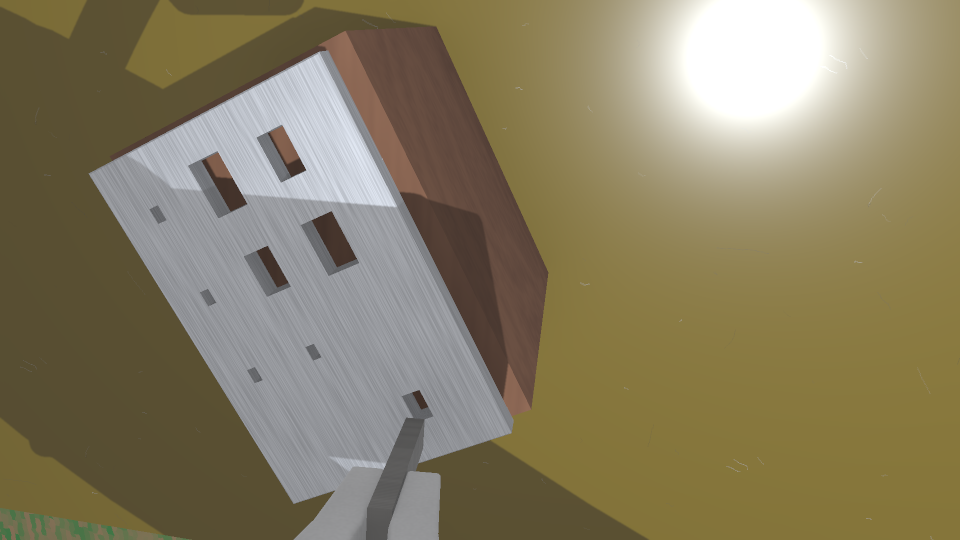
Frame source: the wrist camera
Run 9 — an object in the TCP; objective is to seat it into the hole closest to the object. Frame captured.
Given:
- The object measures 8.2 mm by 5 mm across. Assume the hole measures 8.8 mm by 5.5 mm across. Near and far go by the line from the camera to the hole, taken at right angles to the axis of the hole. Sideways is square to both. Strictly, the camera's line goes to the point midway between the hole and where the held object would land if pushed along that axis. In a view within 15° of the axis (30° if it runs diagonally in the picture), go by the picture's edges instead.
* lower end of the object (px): (414, 433)
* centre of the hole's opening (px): (417, 406)
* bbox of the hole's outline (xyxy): [401, 389, 433, 422]
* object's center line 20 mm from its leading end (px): (402, 465)
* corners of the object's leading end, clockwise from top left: (406, 417), (424, 419), (423, 448), (404, 446)
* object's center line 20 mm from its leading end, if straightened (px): (396, 479)
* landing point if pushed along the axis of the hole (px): (418, 422)

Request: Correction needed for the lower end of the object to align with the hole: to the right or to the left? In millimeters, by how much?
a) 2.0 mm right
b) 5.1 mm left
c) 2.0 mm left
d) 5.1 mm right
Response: c

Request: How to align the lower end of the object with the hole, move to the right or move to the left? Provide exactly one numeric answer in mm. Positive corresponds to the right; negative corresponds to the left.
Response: -2.0

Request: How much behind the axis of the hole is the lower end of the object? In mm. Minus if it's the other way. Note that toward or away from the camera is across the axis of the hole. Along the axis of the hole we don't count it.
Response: +4.6

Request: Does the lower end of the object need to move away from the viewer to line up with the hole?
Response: no

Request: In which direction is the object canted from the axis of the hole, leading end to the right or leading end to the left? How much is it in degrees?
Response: 0°

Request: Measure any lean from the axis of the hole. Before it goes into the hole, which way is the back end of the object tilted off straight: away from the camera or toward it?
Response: The back end is tilted 12° toward the camera.

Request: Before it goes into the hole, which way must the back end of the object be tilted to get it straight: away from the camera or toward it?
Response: The back end must be tilted 12° away from the camera.

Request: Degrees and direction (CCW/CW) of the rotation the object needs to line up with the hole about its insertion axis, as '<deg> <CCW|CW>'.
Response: 28 CCW

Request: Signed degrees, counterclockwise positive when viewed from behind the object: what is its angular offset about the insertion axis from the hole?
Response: -28
